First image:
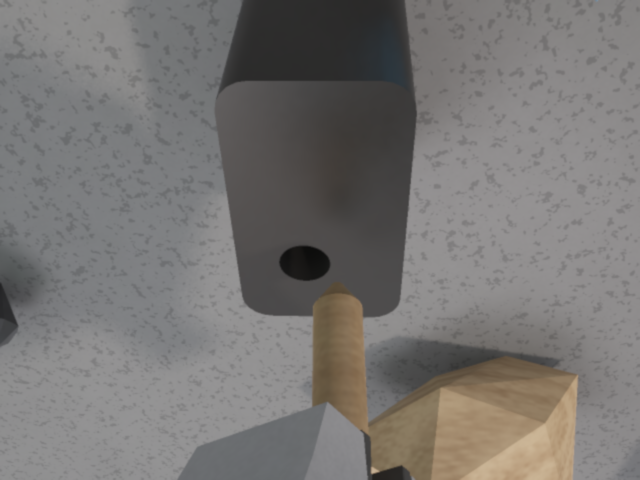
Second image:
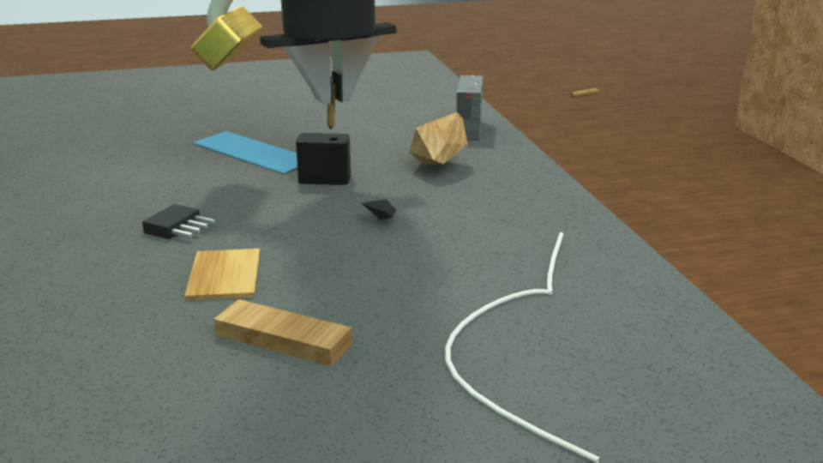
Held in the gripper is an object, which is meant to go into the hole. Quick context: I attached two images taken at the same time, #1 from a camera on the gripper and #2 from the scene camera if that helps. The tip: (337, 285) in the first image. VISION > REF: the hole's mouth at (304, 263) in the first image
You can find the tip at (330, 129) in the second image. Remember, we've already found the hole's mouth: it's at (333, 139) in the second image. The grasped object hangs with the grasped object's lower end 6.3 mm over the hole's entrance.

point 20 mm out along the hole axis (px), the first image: (294, 390)
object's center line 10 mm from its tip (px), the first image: (338, 353)
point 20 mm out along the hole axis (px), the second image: (332, 113)
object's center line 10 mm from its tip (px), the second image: (330, 116)
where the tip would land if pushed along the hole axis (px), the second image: (330, 137)
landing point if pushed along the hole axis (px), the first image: (338, 249)
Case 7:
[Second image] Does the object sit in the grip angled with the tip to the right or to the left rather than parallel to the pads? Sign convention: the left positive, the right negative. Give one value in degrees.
4
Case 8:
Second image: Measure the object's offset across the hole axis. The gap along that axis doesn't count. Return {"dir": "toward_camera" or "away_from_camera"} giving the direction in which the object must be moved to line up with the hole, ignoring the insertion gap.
{"dir": "toward_camera"}
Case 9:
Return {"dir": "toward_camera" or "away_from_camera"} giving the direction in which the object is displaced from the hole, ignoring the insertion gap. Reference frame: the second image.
{"dir": "away_from_camera"}
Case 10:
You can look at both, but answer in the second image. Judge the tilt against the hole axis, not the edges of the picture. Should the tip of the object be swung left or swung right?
It should be swung right.
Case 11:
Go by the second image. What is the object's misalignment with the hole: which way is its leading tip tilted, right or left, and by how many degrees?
Left, 4 degrees
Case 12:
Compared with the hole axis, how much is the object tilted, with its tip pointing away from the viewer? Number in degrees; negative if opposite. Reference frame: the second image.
-2
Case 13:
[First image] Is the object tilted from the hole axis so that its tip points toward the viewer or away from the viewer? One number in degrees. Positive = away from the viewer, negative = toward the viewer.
-3
